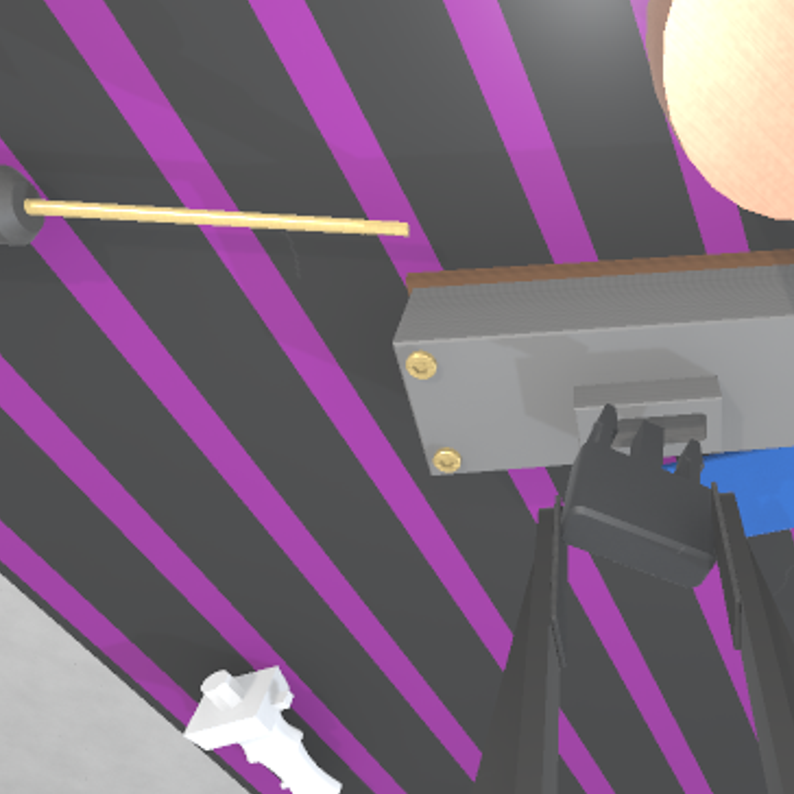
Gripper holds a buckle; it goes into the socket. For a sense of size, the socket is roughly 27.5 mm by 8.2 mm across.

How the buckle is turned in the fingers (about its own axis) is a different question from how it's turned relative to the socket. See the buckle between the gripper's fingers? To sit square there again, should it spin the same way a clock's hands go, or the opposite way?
It should spin the opposite way to a clock's hands, by 28°.

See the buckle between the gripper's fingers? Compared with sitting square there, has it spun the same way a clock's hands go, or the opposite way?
It has spun the same way as a clock's hands, by 28°.

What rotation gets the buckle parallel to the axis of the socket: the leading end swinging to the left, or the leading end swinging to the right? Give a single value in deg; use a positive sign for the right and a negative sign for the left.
-6

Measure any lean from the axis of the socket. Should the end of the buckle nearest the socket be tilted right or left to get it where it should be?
left

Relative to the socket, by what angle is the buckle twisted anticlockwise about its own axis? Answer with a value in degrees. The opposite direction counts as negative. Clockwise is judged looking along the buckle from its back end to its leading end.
-28

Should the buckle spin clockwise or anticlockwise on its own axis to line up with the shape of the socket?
anticlockwise

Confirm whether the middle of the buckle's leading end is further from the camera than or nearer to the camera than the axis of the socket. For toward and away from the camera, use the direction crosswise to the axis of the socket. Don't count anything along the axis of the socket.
nearer

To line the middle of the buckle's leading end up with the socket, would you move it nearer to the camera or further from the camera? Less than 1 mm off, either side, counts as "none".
further
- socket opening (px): (650, 431)
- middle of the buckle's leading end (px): (648, 434)
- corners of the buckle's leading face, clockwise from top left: (606, 402), (700, 442), (687, 464), (594, 426)
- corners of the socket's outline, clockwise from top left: (591, 421), (706, 412), (707, 440), (595, 449)
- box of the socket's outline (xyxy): [591, 412, 707, 449]
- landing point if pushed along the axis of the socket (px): (646, 417)
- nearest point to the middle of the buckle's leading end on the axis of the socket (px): (652, 448)
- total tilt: 7°
